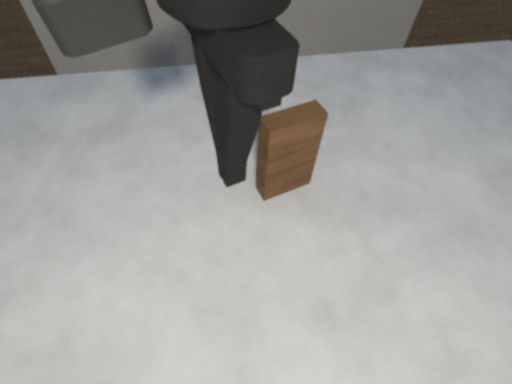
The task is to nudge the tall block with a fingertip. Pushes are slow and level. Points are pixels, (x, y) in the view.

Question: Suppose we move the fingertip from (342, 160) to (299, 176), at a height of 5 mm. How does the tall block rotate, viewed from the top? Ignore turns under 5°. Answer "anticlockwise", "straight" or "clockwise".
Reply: straight

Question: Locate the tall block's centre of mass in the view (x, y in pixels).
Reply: (287, 154)
